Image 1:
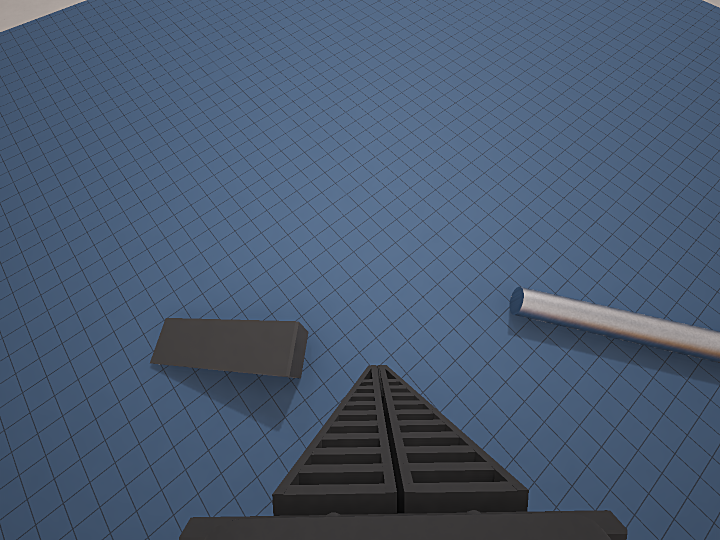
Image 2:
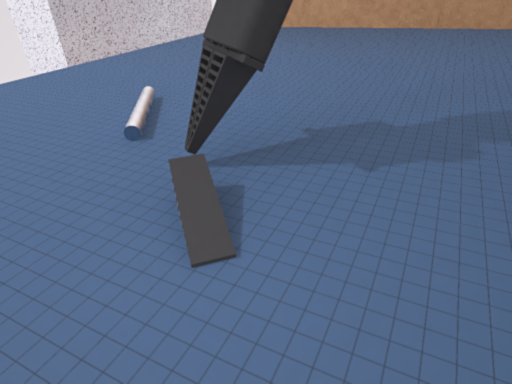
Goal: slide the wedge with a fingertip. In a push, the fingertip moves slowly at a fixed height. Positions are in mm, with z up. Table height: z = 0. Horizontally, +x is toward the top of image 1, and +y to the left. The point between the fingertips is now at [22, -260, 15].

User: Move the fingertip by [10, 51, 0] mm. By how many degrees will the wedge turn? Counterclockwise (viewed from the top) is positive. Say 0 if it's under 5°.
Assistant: 0

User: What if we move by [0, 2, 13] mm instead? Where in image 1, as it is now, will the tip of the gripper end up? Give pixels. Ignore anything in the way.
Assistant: [374, 370]

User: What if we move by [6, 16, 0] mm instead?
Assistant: [350, 362]

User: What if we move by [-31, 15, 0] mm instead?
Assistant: [351, 431]

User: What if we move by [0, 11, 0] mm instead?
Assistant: [358, 372]
